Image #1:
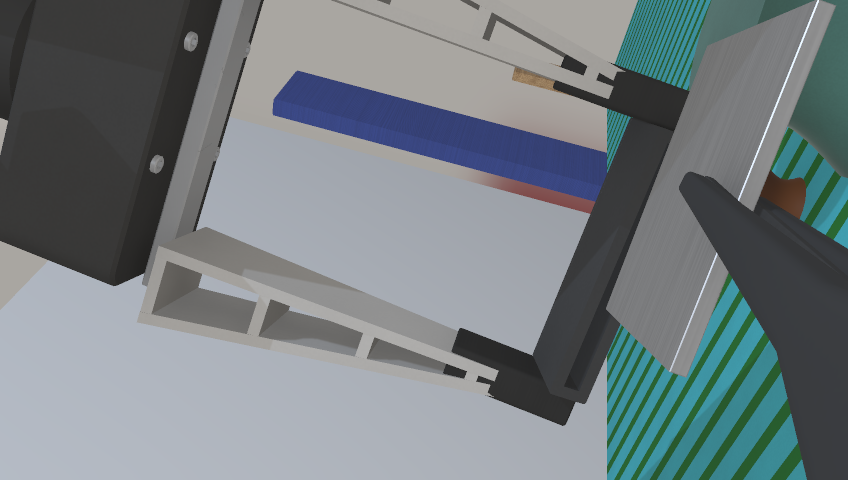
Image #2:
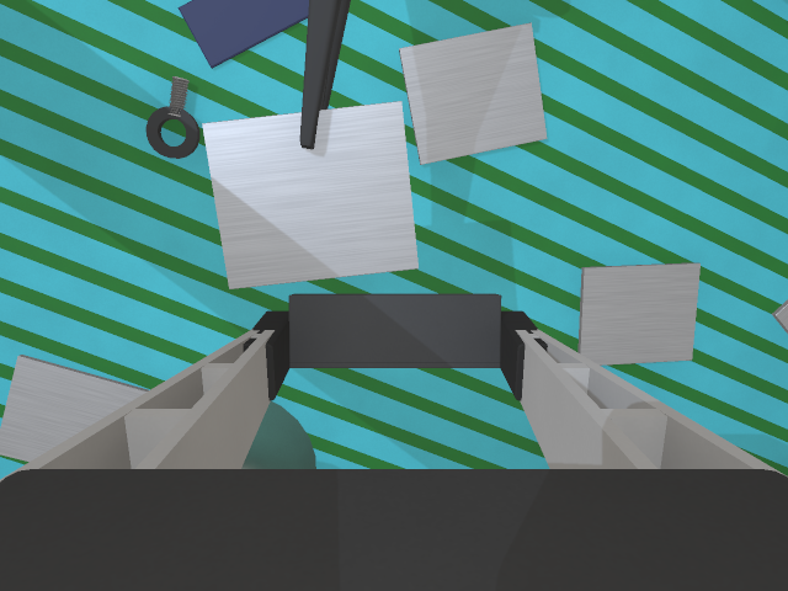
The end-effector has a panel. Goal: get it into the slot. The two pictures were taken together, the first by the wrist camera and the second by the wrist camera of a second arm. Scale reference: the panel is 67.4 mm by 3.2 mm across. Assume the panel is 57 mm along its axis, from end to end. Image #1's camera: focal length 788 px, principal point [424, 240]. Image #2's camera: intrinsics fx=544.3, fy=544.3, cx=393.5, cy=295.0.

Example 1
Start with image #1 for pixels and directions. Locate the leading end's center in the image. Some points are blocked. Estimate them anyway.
[661, 182]
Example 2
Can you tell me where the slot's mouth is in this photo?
[621, 271]
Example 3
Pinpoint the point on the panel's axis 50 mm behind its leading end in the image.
[736, 191]
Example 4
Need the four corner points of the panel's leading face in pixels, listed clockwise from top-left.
[707, 45], [719, 50], [617, 313], [605, 308]
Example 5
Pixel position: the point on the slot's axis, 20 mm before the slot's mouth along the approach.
[646, 296]
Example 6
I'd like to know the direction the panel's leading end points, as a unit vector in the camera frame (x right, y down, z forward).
[0.03, -0.11, 0.99]
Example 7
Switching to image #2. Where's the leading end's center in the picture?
[324, 278]
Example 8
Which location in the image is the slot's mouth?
[395, 294]
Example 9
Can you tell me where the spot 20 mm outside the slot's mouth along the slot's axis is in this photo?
[395, 238]
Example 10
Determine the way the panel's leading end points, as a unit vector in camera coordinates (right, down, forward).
[0.11, 0.98, 0.17]
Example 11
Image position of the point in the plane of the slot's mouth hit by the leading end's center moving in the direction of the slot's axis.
[324, 294]
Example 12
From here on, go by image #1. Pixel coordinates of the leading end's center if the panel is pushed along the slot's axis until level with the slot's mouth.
[653, 178]
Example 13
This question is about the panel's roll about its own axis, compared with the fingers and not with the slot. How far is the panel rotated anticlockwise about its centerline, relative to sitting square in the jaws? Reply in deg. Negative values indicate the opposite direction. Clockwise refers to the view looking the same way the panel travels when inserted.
-0.4
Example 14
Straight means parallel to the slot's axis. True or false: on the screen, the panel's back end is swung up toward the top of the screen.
True
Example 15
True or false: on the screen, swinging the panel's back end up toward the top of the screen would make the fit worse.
True
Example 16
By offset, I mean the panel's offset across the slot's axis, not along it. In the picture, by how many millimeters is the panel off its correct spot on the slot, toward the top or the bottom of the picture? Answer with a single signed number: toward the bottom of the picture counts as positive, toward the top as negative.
-24 mm
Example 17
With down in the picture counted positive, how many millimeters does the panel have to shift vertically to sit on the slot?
24 mm
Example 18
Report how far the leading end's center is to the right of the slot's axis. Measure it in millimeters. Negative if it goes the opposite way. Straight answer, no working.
7
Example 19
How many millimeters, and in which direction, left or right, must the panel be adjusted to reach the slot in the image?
7 mm, left
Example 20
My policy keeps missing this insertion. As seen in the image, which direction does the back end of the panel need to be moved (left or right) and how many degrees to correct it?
Right, 4.3 degrees
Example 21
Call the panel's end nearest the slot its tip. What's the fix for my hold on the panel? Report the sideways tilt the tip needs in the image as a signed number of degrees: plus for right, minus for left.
-4.3°
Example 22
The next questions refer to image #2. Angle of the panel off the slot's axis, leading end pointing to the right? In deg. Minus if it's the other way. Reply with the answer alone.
6.6
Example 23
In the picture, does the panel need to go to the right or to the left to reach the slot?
It needs to go to the right.
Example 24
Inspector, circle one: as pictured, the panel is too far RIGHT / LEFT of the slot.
Left
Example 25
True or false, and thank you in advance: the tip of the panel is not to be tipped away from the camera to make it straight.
True
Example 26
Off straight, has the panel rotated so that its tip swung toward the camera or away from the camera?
Away from the camera
